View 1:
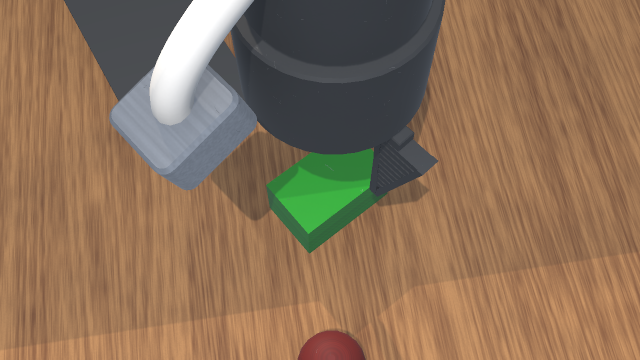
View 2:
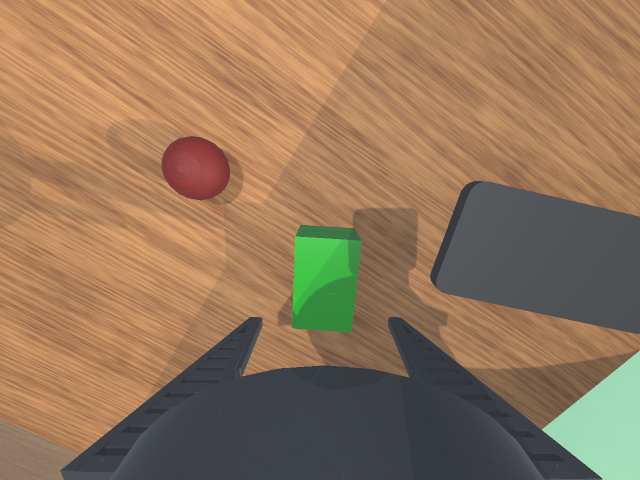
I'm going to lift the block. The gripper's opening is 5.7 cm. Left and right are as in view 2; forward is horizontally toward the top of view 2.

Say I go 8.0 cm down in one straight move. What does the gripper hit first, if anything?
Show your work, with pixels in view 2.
Path of the gripper's tip: (325, 321) to (324, 260)
Height above the table: 6.2 cm to -1.8 cm
After 6.2 cm, a finger hits the table at (365, 271).
Answer: The table
